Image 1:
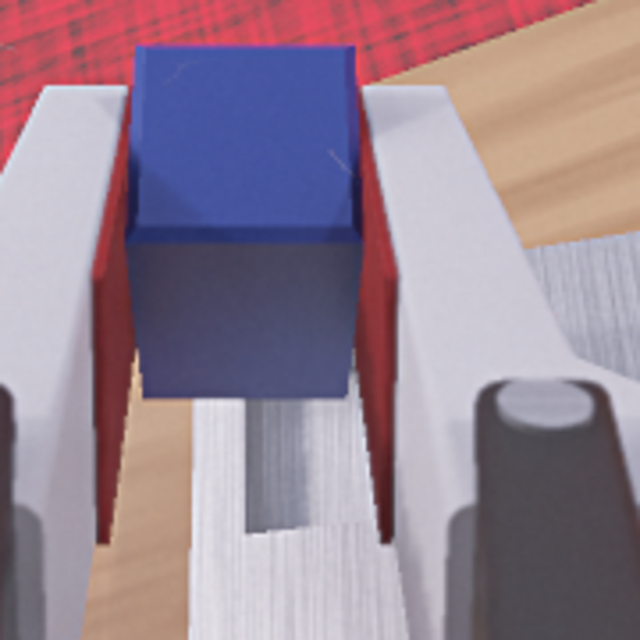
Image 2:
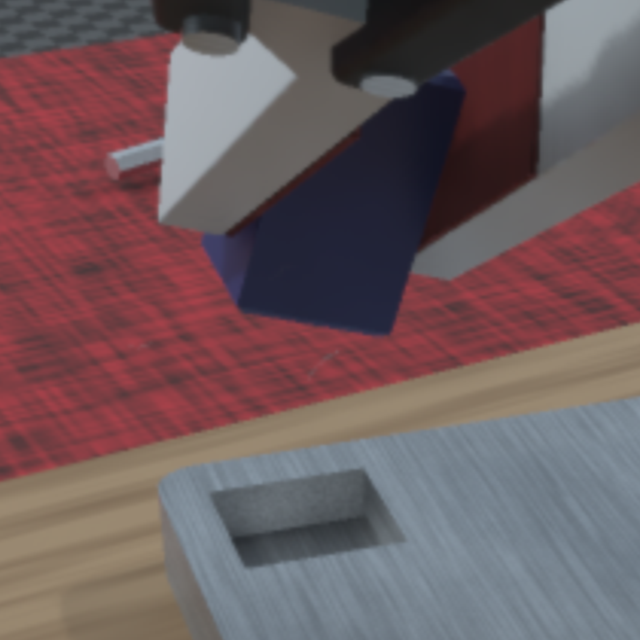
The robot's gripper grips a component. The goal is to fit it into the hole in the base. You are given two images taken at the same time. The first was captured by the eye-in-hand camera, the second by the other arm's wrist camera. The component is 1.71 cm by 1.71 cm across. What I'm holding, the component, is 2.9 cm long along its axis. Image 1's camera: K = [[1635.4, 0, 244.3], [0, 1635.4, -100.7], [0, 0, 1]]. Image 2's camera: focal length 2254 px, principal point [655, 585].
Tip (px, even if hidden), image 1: [244, 309]
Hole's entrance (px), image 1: [331, 430]
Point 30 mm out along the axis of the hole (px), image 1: [233, 297]
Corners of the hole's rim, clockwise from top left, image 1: [243, 356], [415, 330], [428, 513], [243, 535]
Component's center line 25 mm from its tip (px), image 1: [244, 161]
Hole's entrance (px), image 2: [306, 516]
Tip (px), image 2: [292, 296]
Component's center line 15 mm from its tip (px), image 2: [330, 165]
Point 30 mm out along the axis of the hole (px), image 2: [291, 270]
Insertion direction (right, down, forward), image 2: [-0.03, 0.86, 0.51]
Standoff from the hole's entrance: 26.9 mm
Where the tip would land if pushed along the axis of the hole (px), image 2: [305, 515]
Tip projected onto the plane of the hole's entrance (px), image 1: [331, 427]
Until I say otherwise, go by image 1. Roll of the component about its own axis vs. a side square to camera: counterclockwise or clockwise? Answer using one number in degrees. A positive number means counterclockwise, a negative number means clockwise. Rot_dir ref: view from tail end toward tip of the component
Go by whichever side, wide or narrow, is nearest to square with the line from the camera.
0
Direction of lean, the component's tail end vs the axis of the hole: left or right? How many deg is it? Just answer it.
Right, 19 degrees
